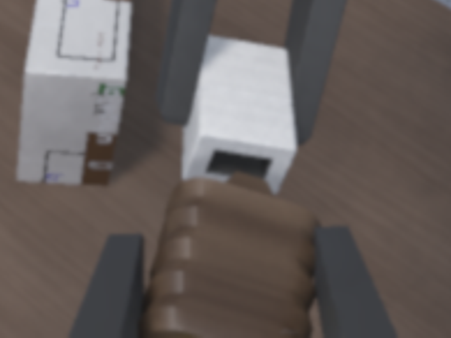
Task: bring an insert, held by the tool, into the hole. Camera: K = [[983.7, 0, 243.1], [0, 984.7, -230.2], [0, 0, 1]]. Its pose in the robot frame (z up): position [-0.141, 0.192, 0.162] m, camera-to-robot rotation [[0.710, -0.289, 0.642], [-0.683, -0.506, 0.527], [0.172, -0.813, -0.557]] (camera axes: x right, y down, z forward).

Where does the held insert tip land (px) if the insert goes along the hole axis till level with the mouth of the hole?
(249,164)

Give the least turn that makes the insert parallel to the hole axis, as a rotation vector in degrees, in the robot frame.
[1, 0, 11]

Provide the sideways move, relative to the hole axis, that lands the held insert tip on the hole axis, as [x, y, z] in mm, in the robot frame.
[-1.2, 1.1, -0.4]

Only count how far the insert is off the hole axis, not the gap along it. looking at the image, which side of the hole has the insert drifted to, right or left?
right

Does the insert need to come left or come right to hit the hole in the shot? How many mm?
Left, 2 mm

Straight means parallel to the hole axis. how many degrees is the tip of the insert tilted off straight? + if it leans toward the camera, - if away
-2°

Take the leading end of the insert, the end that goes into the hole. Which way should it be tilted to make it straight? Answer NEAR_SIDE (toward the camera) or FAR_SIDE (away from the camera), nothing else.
NEAR_SIDE

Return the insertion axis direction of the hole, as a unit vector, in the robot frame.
[0.68, 0.73, -0.08]

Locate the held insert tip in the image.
(249,181)

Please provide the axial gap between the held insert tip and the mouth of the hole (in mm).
3

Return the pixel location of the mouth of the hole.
(239,165)

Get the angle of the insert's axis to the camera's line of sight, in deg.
51

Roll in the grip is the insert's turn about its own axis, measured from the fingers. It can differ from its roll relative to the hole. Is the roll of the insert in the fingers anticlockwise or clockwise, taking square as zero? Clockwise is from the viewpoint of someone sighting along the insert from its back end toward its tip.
clockwise

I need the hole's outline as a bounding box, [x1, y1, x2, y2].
[207, 150, 271, 180]

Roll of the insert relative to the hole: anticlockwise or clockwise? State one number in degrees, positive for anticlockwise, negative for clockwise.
+2

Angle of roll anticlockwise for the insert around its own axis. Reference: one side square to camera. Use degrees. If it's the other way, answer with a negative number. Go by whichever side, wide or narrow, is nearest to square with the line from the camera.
-8

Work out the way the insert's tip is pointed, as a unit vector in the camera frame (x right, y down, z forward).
[0.15, -0.46, 0.87]

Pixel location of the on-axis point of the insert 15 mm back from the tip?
(236,260)
